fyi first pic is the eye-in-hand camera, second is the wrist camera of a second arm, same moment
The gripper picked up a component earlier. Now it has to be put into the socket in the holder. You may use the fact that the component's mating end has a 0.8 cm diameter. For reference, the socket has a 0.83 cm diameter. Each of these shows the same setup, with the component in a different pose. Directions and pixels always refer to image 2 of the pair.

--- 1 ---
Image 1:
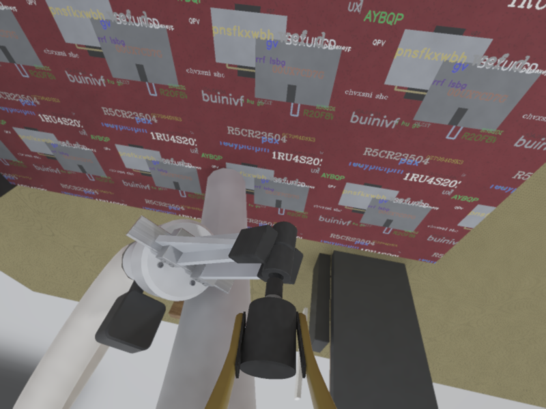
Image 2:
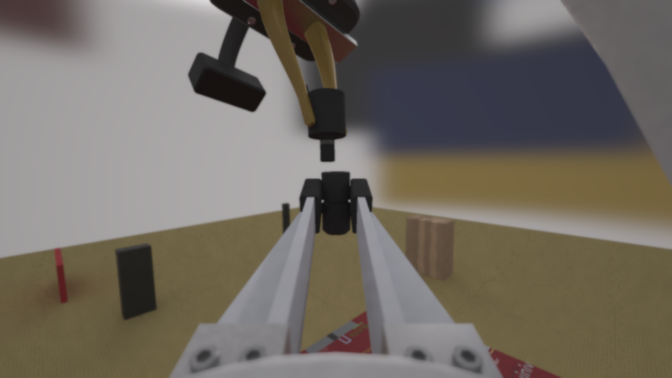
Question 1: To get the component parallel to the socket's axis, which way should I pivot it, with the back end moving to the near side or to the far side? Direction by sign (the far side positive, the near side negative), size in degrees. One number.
-8
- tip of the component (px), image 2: (327, 161)
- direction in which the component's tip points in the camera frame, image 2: [0.03, 1.00, -0.03]

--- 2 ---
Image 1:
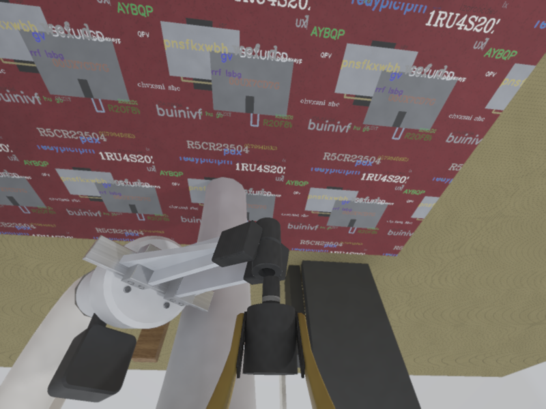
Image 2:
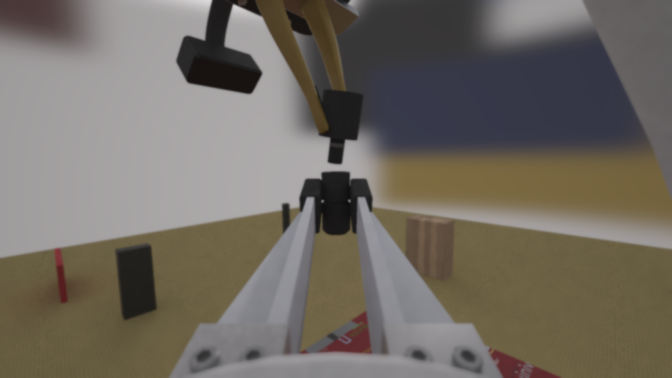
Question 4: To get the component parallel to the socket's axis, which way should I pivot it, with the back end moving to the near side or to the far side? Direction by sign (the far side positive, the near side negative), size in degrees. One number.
+7
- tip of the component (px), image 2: (334, 163)
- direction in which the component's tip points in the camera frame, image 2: [-0.13, 0.96, 0.24]
